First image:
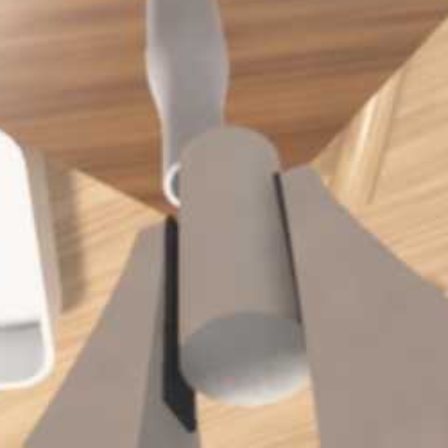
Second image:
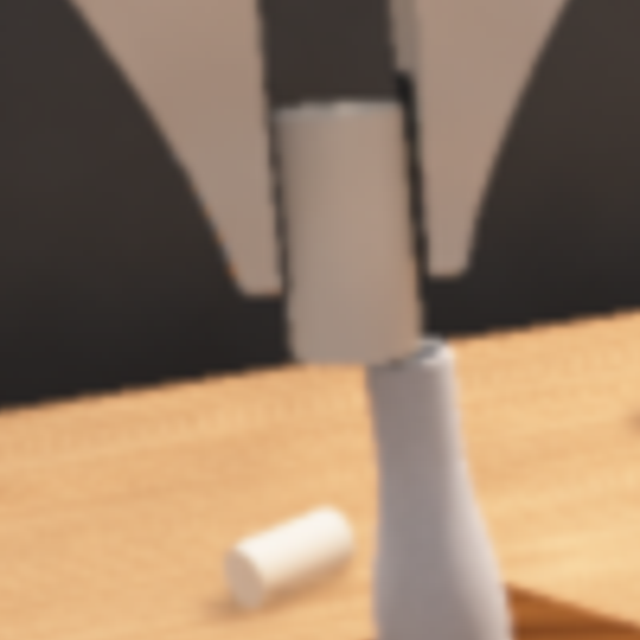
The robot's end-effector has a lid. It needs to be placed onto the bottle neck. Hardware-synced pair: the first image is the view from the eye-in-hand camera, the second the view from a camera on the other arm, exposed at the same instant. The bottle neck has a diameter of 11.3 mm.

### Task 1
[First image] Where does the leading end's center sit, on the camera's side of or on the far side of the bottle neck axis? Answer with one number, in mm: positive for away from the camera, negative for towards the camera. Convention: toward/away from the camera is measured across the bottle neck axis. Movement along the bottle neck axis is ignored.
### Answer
-5
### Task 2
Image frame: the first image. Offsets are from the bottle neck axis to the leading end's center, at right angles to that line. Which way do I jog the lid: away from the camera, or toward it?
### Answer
away
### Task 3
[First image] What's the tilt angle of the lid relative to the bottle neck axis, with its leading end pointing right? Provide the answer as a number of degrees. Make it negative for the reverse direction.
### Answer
2
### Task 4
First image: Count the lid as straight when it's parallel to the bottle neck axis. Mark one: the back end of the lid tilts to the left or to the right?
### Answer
left
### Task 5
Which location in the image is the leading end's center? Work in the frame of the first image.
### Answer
x=228, y=165
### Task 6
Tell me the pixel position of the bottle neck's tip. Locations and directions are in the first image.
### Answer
x=198, y=184
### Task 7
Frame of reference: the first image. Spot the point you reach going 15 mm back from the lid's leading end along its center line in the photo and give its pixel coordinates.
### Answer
x=237, y=248
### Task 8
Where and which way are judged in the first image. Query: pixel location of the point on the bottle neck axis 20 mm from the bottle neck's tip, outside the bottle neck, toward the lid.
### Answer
x=209, y=301
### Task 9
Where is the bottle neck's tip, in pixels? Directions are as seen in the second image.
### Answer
x=407, y=353
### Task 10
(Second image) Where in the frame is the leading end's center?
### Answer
x=357, y=352
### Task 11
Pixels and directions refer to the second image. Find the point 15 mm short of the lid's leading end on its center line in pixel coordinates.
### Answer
x=346, y=230
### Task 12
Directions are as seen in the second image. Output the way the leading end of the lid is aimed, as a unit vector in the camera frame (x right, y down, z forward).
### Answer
[0.05, 0.95, 0.30]
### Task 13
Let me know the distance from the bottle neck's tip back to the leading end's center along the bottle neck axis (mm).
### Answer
2
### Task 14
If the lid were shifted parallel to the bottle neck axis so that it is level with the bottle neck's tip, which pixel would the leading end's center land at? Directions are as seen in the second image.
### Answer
x=359, y=366
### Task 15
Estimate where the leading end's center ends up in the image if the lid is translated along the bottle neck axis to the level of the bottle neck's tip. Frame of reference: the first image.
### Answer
x=227, y=156
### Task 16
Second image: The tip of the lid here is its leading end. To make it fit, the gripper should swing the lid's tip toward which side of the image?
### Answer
Right
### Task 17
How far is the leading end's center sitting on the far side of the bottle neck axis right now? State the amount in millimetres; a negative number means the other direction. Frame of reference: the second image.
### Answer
-4
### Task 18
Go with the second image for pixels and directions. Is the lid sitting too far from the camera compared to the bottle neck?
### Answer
No
